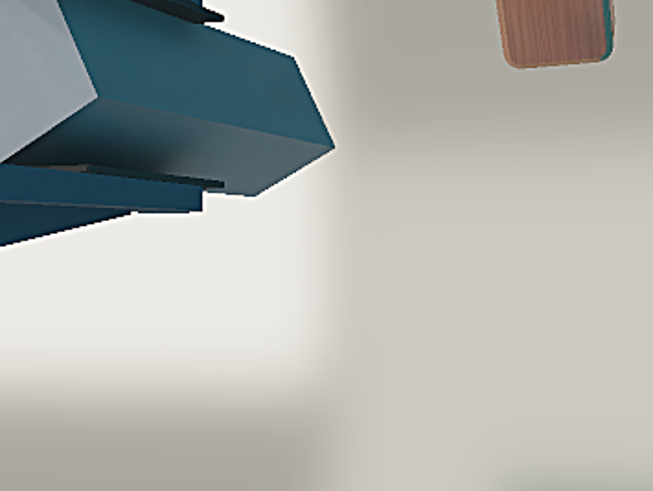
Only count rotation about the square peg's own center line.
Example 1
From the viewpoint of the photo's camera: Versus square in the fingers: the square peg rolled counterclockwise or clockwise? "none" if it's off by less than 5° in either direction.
Counterclockwise
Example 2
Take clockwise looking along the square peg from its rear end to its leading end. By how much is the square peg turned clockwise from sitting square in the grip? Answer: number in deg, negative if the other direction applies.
-27
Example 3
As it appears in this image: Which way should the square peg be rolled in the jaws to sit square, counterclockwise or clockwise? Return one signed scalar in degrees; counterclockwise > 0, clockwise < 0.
-27
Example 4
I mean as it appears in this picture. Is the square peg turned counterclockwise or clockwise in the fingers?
Counterclockwise
